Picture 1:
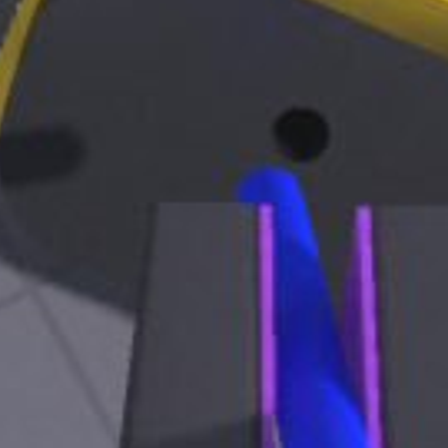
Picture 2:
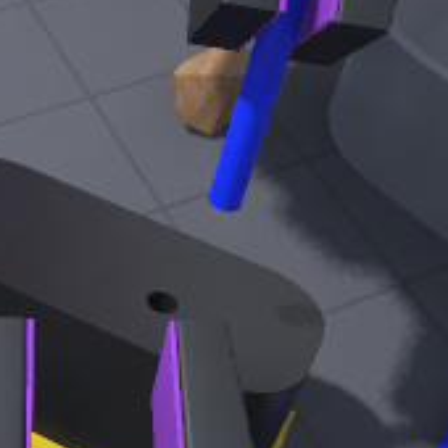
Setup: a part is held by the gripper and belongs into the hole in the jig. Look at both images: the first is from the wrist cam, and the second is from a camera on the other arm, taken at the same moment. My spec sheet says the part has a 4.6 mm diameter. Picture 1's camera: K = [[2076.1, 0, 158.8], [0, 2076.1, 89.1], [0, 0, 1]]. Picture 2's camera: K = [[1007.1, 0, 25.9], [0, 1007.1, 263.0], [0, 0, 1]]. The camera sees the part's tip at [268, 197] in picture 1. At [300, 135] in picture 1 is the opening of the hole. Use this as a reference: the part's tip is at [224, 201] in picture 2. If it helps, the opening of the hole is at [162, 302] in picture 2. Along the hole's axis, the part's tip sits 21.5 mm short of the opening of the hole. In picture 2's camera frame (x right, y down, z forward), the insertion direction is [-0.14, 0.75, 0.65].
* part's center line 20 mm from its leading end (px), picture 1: [290, 293]
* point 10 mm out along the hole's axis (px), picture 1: [307, 172]
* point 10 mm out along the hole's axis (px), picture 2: [178, 252]
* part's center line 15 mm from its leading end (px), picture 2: [253, 108]
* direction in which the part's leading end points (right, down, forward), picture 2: [-0.11, 0.74, 0.66]
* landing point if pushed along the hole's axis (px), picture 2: [186, 313]
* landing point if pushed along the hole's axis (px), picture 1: [258, 114]
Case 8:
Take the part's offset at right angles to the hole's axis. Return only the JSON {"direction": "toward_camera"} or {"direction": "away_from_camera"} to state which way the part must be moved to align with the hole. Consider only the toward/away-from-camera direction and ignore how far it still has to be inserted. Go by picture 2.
{"direction": "away_from_camera"}
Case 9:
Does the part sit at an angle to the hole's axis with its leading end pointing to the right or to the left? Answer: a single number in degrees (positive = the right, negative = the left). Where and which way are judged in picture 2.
+1
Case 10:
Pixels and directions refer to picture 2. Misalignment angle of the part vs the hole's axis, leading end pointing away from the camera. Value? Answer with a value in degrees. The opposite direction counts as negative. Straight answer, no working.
+1
